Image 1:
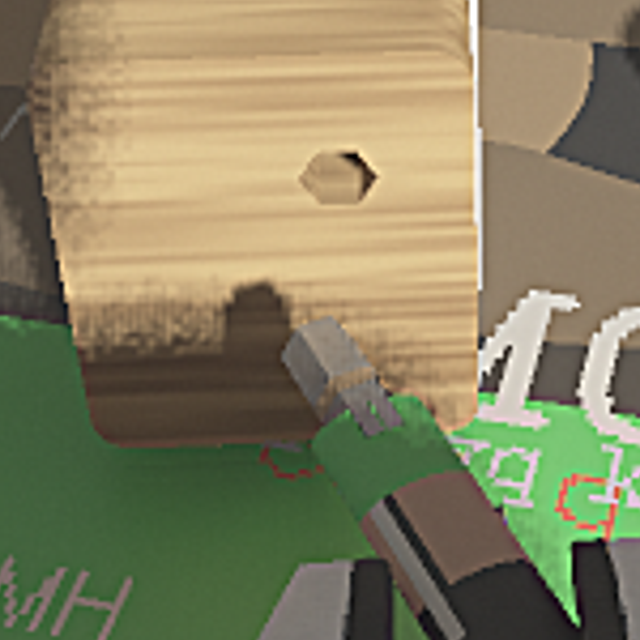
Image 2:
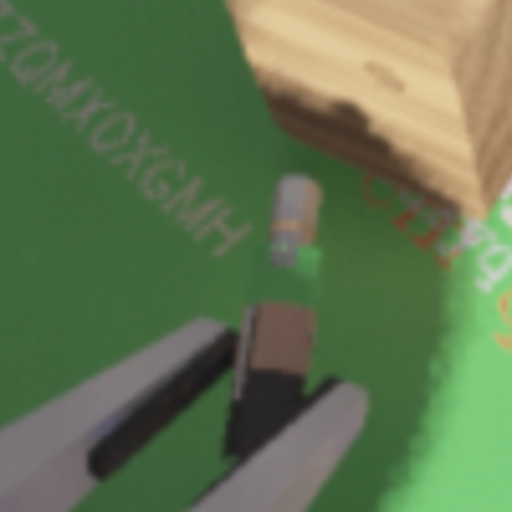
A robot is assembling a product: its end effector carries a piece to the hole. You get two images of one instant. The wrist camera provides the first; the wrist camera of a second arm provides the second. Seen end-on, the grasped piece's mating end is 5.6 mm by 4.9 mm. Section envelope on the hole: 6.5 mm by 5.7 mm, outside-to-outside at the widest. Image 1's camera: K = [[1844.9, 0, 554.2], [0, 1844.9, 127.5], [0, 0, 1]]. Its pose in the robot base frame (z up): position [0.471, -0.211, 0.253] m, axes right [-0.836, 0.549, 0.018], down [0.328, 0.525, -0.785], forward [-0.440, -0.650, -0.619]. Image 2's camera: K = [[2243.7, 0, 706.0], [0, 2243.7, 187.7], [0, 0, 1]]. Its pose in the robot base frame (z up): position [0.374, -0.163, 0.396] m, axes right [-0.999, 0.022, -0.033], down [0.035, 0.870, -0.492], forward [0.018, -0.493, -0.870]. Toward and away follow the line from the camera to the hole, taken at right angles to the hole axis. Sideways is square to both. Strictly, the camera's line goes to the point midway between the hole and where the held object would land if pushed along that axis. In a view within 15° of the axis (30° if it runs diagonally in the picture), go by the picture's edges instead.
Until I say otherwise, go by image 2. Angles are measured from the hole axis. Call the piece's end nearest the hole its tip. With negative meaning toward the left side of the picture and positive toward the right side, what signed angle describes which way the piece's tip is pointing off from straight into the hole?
-23°
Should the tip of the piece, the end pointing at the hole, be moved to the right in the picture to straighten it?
Yes
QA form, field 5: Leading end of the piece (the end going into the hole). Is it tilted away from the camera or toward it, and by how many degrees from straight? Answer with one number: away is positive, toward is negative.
11°
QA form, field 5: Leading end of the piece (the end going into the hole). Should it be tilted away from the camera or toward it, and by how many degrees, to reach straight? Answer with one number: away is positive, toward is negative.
-11°
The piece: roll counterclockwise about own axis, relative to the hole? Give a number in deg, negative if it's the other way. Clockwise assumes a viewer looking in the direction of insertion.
-2
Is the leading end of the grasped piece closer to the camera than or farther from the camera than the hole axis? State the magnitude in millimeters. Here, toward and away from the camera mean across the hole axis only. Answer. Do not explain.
Farther, 1.4 mm
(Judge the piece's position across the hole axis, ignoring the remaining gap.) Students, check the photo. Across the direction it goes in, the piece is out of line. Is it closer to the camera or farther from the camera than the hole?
Farther
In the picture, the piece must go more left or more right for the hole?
More right
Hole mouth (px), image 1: (338, 178)
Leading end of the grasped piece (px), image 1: (314, 343)
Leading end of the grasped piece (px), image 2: (298, 185)
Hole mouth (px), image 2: (384, 76)
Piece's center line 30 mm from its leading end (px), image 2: (266, 406)
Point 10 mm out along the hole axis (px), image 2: (343, 136)
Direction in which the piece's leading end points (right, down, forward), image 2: [0.04, -0.87, 0.49]
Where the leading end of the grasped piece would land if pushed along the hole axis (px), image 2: (375, 75)
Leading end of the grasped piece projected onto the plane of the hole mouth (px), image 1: (319, 186)
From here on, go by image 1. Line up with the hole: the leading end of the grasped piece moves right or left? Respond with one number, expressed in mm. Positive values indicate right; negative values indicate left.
1.5
